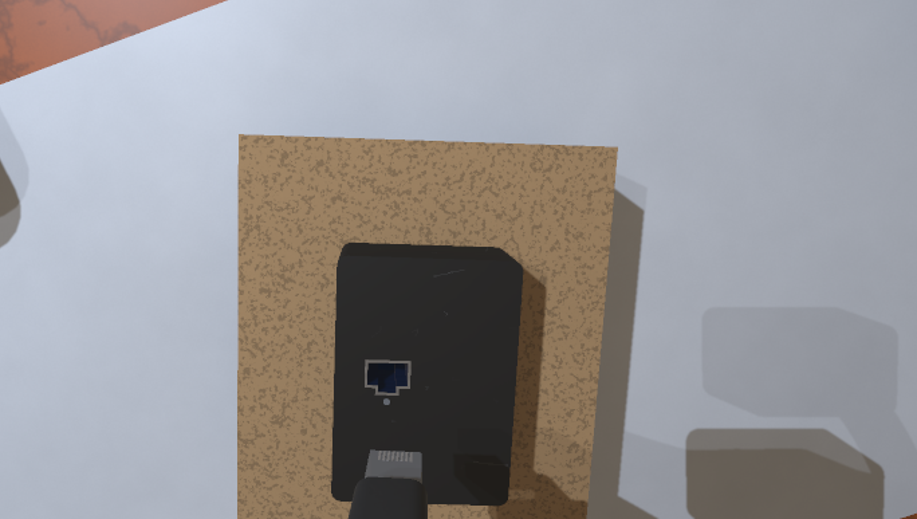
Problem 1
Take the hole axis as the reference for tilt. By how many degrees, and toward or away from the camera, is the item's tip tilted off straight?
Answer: 4 degrees, away from the camera.
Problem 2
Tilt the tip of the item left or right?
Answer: Left
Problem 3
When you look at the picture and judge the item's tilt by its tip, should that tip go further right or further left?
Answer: The tip should go further left.
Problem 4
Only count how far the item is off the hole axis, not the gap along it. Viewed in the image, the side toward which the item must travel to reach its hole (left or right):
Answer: Left
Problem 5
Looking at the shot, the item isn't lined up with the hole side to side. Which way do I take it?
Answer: Left
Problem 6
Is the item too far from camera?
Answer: Yes
